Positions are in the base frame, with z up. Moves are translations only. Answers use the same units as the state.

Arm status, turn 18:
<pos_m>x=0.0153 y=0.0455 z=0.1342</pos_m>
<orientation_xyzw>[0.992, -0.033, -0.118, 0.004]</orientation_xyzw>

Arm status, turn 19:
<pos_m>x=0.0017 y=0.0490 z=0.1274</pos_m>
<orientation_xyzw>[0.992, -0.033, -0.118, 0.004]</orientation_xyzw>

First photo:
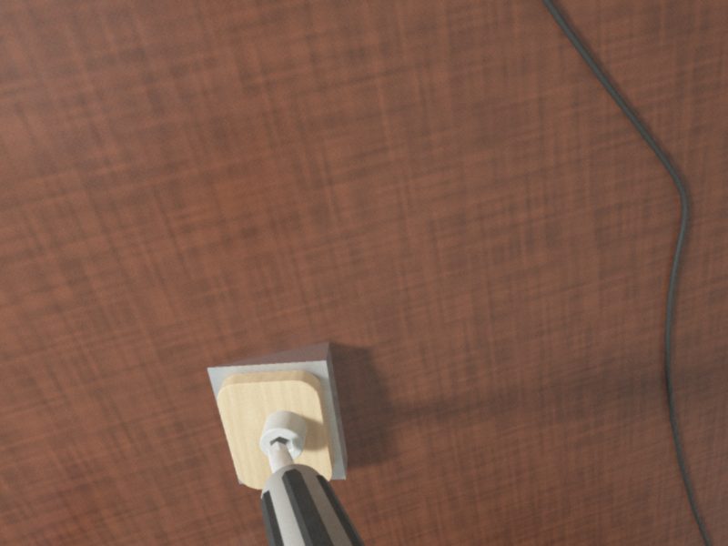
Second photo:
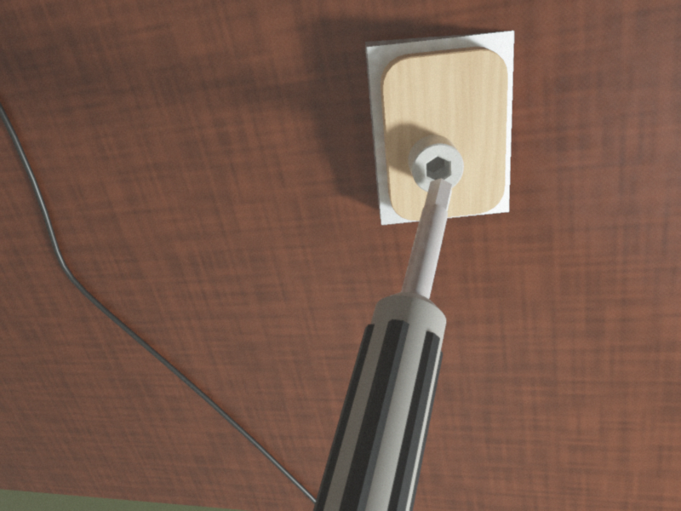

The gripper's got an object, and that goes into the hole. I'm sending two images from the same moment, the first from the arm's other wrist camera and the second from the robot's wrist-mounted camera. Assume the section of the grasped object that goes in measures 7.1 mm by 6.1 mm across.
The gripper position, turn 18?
x=0.0153 y=0.0455 z=0.1342
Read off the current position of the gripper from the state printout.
x=0.0017 y=0.0490 z=0.1274
